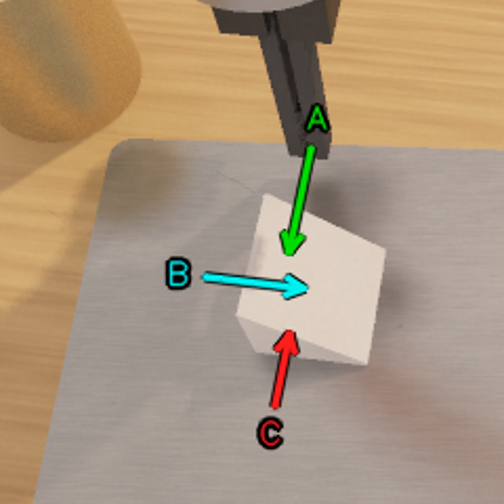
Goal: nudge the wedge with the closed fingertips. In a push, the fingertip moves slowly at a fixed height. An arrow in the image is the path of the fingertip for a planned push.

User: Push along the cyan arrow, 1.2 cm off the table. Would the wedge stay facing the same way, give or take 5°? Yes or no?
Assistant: Yes
